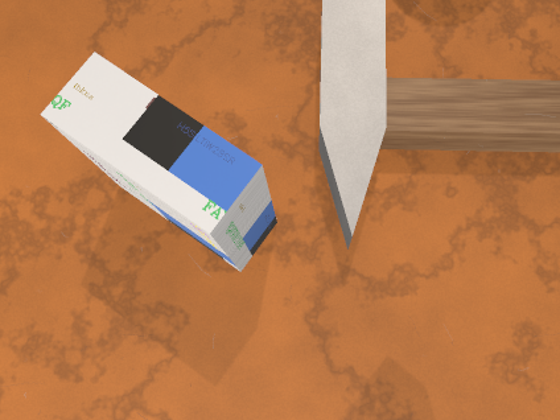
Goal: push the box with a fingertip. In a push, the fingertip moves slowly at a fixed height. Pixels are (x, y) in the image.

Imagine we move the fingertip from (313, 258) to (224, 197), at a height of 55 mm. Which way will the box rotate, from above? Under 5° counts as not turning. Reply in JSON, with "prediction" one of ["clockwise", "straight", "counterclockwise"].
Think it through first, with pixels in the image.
In the image, it goes mostly left.
The center of mass is at (177, 177). Projected to the push's height, it's at (161, 155).
The push's line passes through the center of mass.
Pushing left, through the center of mass, slides it with almost no turn.
Answer: {"prediction": "straight"}
